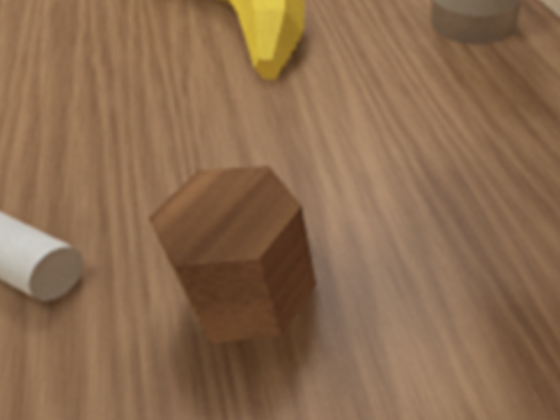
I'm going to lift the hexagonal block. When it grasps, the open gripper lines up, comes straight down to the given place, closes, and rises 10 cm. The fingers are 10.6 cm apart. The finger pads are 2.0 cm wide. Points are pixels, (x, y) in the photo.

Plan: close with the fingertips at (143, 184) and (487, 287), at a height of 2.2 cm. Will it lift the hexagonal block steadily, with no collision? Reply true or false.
true
